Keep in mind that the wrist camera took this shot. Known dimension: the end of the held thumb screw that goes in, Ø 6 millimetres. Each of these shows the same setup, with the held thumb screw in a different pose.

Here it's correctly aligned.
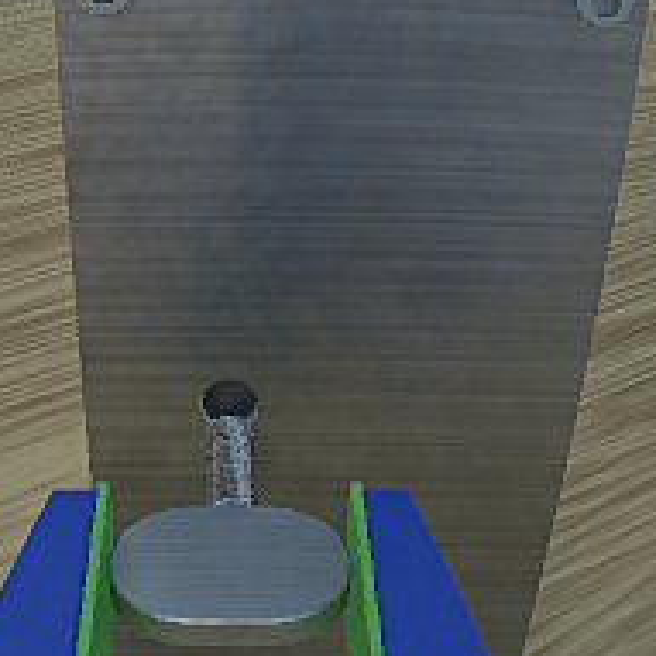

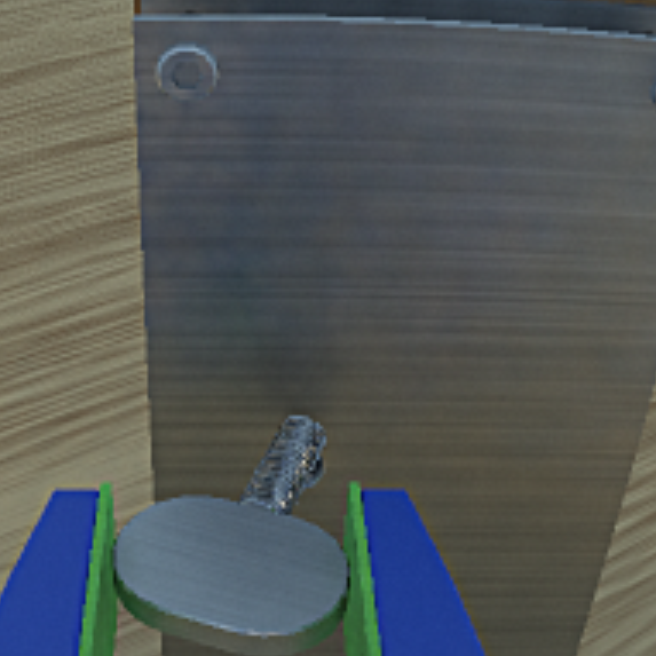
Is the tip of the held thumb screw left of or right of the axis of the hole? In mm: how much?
Right, 1.3 mm
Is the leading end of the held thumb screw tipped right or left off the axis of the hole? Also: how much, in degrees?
Right, 21 degrees
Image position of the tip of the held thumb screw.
x=303, y=434
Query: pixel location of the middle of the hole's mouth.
x=295, y=468
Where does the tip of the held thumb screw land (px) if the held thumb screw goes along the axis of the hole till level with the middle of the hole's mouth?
x=301, y=412

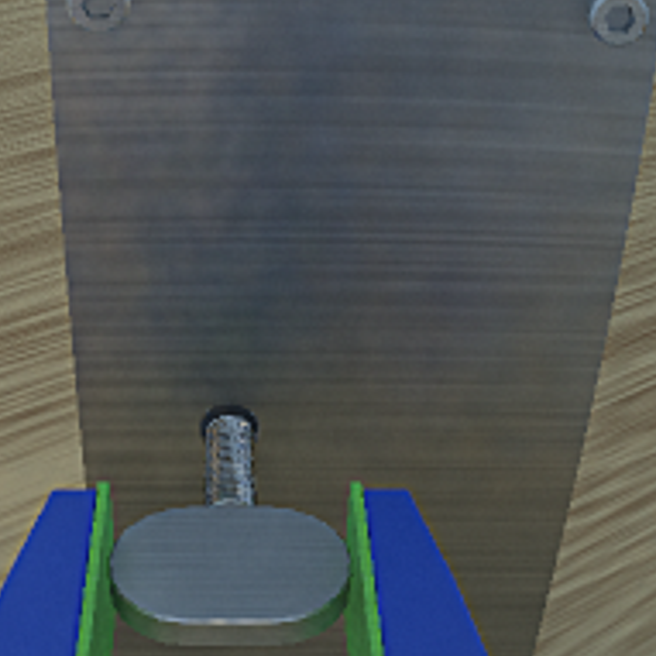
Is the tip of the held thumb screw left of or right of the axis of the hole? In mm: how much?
0.0 mm
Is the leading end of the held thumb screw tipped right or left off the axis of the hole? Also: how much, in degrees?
0 degrees
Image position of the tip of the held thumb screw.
x=229, y=433
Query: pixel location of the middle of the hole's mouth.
x=229, y=429
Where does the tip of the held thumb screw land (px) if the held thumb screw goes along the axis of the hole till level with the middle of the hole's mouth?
x=229, y=428

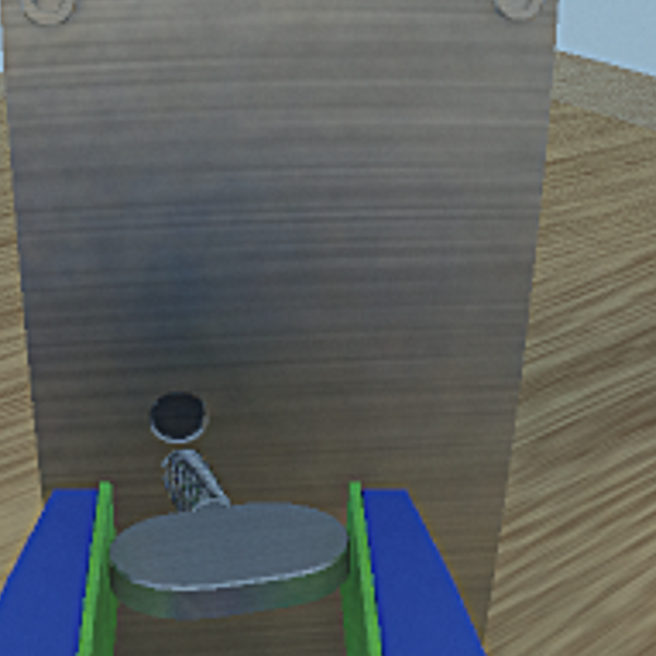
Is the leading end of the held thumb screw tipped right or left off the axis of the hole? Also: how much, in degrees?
Left, 9 degrees
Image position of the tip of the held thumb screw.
x=183, y=469
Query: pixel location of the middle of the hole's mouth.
x=178, y=417
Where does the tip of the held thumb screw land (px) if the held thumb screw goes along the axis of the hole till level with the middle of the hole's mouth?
x=180, y=439

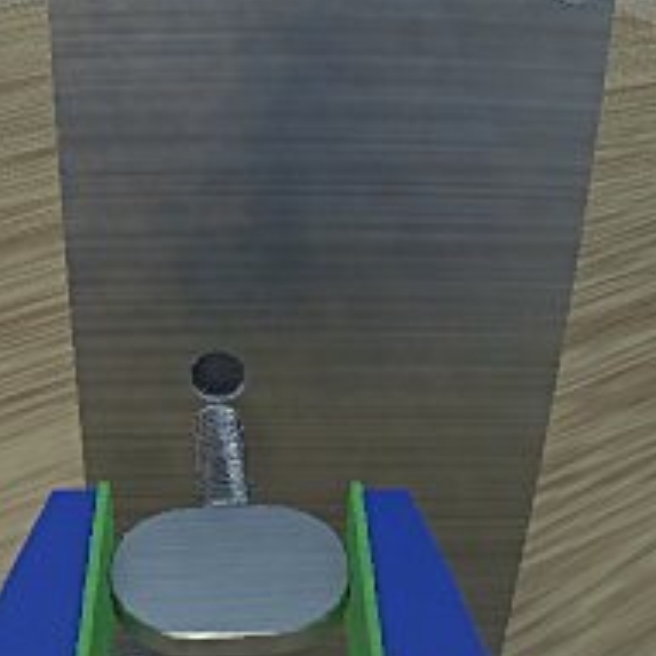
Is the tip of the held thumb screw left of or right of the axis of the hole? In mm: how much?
0.0 mm
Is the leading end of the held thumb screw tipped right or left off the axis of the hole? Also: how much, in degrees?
Left, 3 degrees
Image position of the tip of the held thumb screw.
x=218, y=421
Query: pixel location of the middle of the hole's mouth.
x=217, y=376
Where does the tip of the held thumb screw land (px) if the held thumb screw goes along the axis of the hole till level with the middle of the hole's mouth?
x=217, y=368

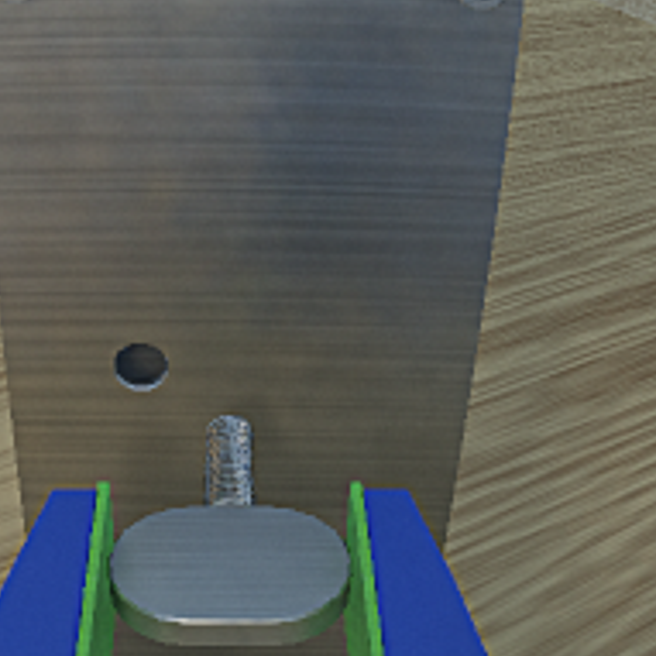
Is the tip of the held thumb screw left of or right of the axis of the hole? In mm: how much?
Right, 11.9 mm
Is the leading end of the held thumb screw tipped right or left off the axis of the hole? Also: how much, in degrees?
0 degrees
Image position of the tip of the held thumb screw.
x=229, y=433
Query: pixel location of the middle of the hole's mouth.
x=140, y=366
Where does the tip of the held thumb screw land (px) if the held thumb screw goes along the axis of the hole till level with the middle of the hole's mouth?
x=229, y=358

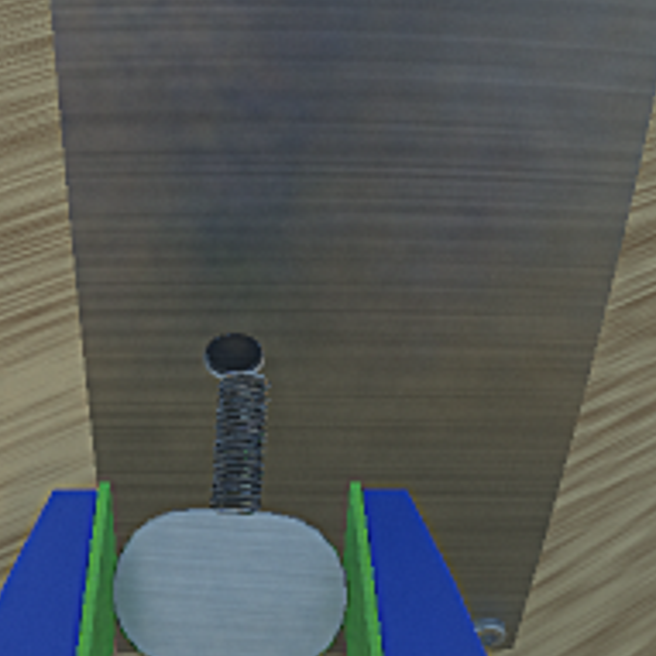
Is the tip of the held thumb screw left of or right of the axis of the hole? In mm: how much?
Right, 1.2 mm
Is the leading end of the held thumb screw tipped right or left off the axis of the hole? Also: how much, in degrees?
Right, 4 degrees
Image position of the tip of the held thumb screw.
x=244, y=379
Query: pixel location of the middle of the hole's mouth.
x=234, y=357
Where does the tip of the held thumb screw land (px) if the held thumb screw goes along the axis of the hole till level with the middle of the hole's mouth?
x=243, y=330

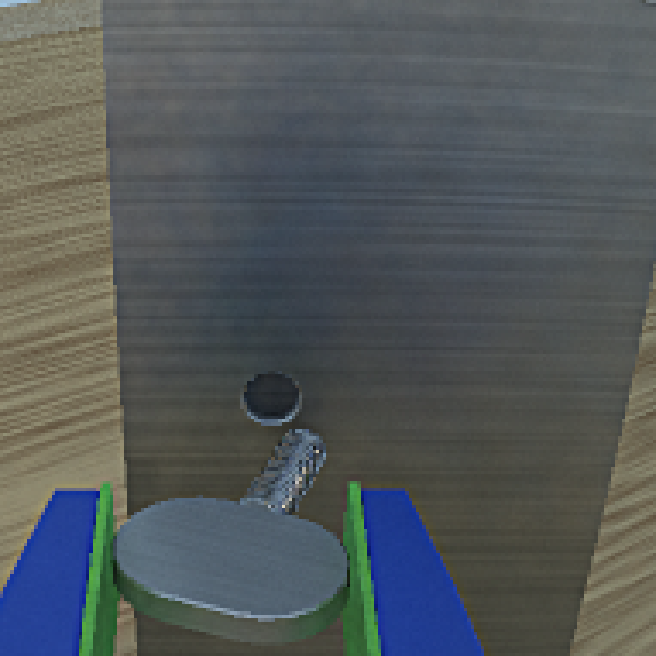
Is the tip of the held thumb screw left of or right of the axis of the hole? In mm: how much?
Right, 3.5 mm
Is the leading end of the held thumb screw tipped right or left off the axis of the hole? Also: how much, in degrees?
Right, 21 degrees
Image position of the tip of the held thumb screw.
x=304, y=448
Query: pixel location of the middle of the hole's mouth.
x=272, y=398
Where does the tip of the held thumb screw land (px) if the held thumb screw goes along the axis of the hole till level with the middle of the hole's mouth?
x=302, y=433
